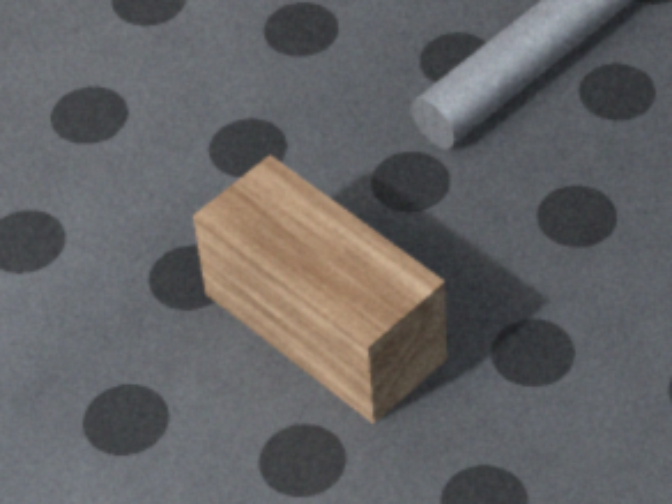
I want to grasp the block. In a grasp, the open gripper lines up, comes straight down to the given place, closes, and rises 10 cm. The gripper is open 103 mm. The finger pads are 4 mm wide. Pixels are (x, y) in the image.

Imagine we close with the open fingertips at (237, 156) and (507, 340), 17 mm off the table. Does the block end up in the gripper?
No.
